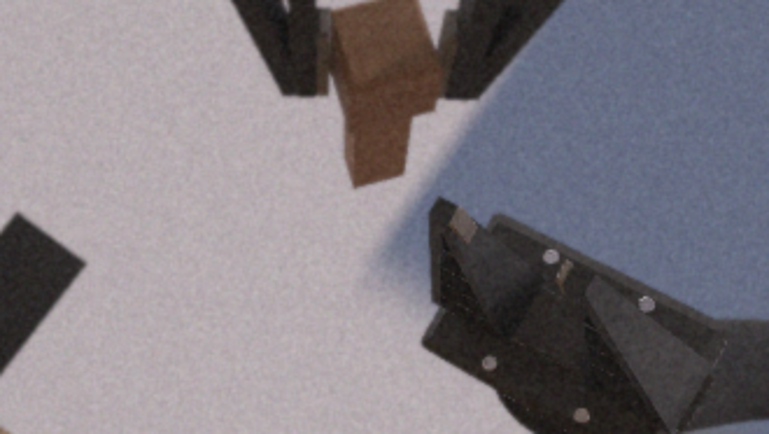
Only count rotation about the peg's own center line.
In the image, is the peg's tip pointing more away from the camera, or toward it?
away

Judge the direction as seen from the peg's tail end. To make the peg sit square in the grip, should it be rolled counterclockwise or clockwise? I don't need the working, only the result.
clockwise
